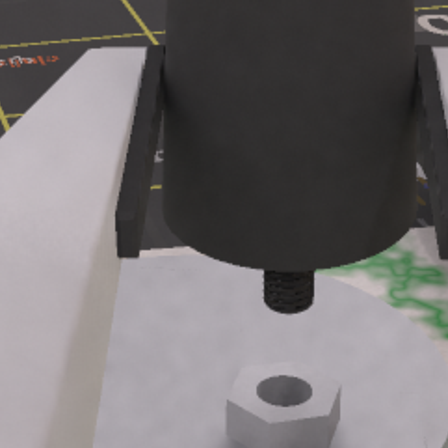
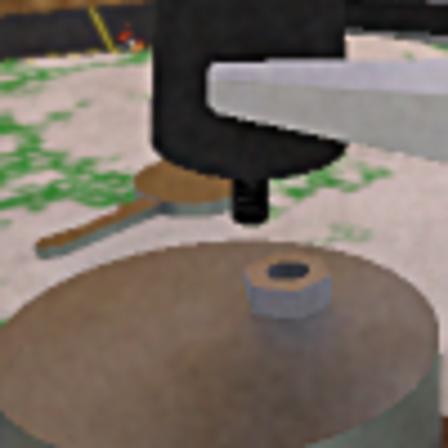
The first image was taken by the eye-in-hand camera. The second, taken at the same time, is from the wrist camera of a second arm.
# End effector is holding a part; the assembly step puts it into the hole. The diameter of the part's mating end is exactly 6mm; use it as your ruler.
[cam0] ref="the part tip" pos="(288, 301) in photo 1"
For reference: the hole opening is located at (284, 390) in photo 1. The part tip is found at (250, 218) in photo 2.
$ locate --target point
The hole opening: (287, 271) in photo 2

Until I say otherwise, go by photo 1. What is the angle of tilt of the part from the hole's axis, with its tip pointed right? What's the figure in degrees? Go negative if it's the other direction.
1
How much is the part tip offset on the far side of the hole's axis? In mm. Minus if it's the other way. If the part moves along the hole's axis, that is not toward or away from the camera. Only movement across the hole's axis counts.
5.1
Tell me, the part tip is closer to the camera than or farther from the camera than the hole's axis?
Farther
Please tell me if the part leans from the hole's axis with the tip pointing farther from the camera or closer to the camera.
Farther
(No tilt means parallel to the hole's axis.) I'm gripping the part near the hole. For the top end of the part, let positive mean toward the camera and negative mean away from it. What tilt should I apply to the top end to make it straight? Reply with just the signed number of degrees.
-4
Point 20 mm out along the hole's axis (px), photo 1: (288, 235)
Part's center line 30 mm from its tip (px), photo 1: (289, 65)
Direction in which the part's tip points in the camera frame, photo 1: [0.01, 0.88, 0.47]
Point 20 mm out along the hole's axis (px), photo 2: (279, 150)
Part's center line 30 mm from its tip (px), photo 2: (251, 29)
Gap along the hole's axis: 9.0 mm
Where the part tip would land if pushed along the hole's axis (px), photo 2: (254, 270)
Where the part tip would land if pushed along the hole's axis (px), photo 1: (286, 367)
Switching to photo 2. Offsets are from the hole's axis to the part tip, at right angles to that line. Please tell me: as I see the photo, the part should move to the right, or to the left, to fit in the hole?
To the right
